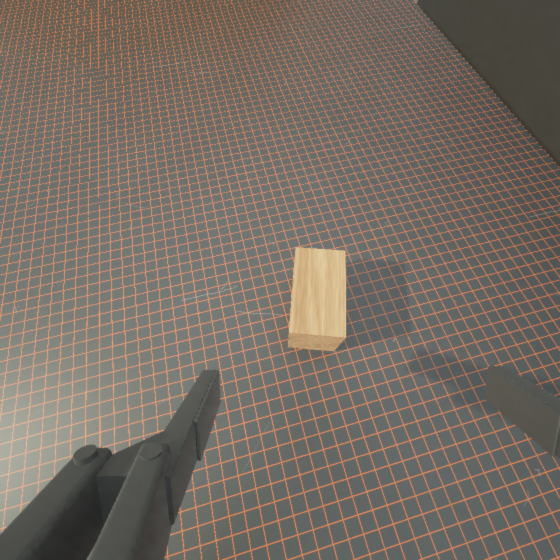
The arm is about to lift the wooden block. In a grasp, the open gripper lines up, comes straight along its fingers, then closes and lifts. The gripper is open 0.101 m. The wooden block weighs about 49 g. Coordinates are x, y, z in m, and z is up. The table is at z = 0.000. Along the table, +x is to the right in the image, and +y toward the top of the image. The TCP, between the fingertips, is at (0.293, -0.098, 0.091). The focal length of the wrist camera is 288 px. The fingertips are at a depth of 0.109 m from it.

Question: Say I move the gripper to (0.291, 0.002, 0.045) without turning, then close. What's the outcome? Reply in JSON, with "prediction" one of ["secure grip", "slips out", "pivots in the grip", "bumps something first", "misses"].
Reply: {"prediction": "misses"}

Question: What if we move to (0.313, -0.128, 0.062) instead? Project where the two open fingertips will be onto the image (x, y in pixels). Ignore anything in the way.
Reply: (273, 467) and (510, 464)

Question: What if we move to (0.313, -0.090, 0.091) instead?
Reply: (271, 364) and (530, 361)

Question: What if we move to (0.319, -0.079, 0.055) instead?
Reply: (285, 352) and (480, 349)

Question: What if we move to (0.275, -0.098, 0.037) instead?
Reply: (205, 392) and (388, 390)

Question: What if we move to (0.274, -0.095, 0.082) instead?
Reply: (178, 382) and (422, 379)

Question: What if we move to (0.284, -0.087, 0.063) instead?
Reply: (215, 367) and (423, 364)

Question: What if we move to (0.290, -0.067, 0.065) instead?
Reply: (229, 324) and (428, 322)

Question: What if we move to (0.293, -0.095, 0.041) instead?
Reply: (238, 386) and (424, 384)
